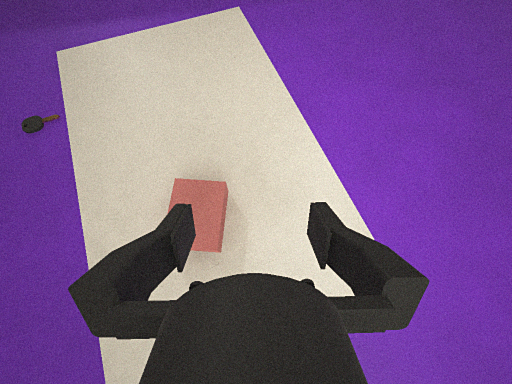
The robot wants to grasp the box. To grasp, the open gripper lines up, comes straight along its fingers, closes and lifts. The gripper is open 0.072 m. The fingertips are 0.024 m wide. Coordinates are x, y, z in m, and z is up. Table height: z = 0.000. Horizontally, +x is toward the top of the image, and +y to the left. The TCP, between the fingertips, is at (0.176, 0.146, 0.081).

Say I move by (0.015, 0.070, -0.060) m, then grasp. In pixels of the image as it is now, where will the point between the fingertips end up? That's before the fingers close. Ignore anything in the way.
(175, 216)

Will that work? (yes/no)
no
